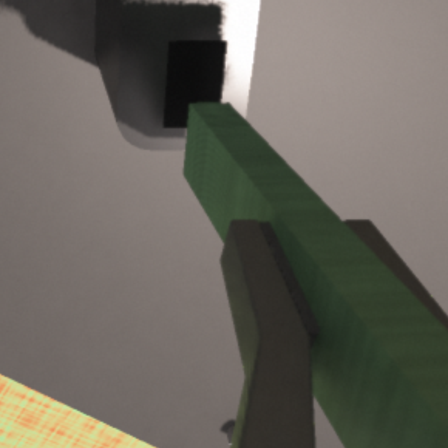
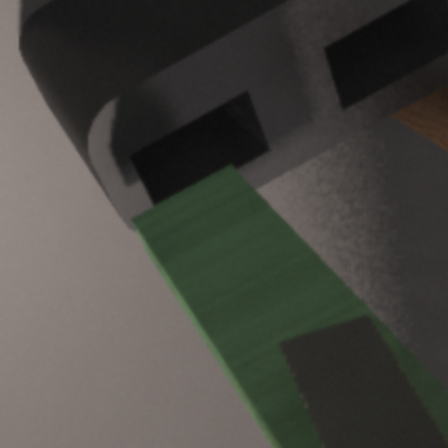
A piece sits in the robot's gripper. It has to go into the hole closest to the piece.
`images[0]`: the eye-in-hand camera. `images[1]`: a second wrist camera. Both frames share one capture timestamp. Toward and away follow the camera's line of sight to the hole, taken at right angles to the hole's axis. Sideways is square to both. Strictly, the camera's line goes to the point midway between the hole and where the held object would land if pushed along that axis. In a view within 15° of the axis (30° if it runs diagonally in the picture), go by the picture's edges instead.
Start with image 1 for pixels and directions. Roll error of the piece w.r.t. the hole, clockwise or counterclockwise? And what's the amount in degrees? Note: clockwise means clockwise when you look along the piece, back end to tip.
Clockwise, 1 degree

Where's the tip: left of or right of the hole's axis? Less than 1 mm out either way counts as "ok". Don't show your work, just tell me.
ok

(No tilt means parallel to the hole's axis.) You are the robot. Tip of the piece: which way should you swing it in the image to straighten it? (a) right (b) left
a

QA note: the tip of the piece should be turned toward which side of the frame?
Right

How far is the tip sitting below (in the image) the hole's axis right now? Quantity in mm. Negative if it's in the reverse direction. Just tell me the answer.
7.8

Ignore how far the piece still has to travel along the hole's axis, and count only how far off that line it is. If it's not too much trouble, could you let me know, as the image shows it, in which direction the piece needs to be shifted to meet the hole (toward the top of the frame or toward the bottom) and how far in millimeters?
Toward the top of the frame, 7.8 mm
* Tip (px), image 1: (204, 138)
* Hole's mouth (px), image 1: (194, 85)
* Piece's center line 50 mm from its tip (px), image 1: (347, 328)
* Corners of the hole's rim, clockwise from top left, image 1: (168, 40), (228, 39), (219, 127), (162, 128)
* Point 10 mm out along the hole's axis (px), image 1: (208, 104)
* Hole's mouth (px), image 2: (201, 153)
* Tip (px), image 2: (187, 209)
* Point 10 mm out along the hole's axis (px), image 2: (230, 183)
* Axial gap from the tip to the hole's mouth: 10.8 mm
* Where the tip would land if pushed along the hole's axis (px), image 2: (159, 174)
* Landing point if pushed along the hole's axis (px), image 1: (190, 115)
